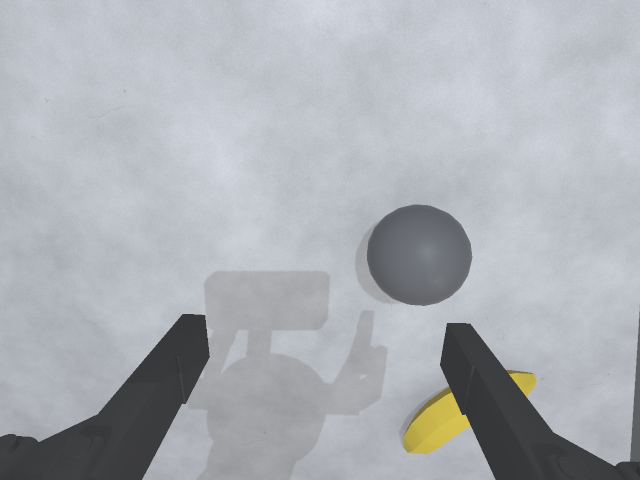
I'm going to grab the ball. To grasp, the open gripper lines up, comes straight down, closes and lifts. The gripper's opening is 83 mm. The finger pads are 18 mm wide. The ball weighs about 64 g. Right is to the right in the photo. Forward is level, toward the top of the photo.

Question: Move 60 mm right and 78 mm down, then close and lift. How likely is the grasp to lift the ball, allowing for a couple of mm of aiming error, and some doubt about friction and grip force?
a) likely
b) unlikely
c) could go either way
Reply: a

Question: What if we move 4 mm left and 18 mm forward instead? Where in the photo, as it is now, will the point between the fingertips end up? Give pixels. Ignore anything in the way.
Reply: (313, 295)

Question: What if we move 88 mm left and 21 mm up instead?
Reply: (31, 376)
